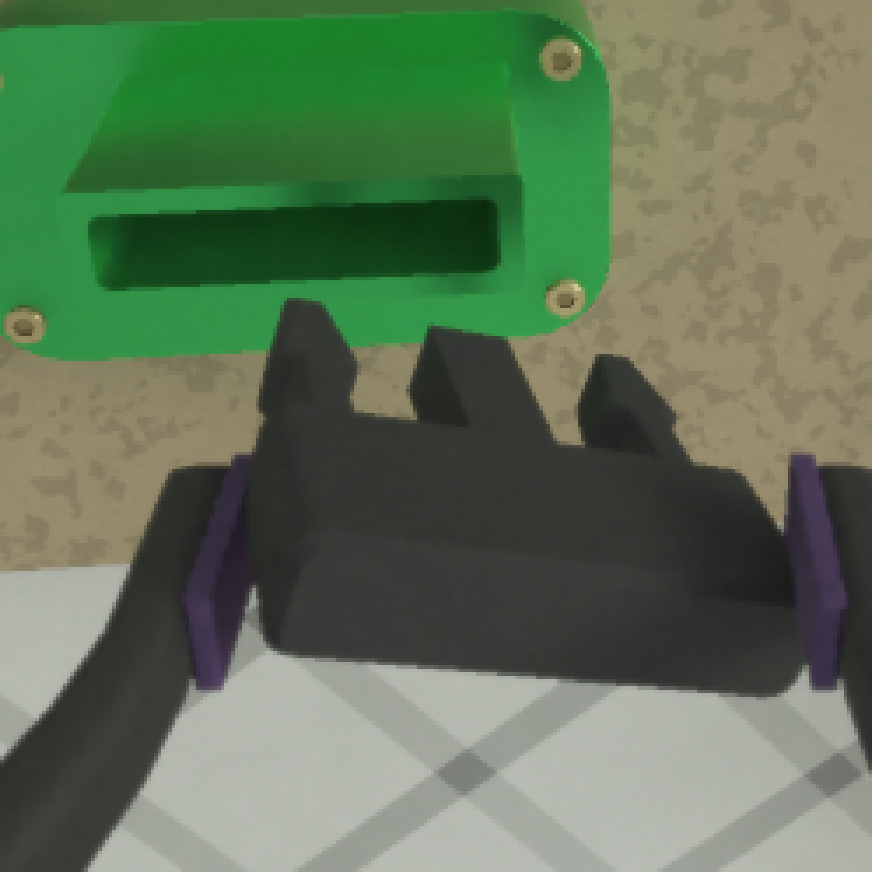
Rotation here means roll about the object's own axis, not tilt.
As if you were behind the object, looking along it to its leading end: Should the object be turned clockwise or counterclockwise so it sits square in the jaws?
Counterclockwise

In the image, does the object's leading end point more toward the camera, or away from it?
Away
